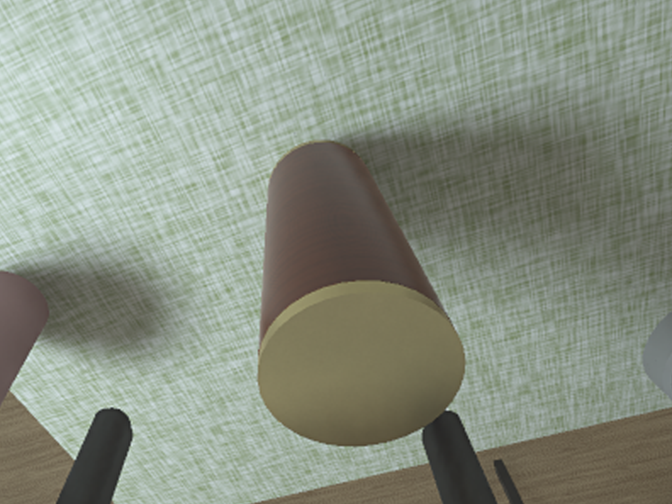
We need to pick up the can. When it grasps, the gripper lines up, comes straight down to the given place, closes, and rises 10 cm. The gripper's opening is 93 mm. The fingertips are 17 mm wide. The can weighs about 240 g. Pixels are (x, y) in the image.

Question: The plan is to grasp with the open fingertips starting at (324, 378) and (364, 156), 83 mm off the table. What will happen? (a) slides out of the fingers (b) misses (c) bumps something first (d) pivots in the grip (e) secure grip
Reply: e
